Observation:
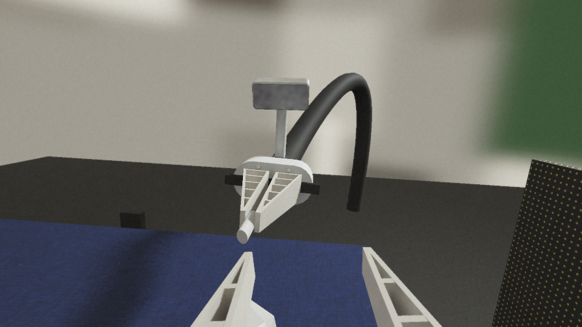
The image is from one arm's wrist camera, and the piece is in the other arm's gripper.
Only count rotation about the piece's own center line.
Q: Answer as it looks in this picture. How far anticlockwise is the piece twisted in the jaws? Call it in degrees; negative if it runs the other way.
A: 23
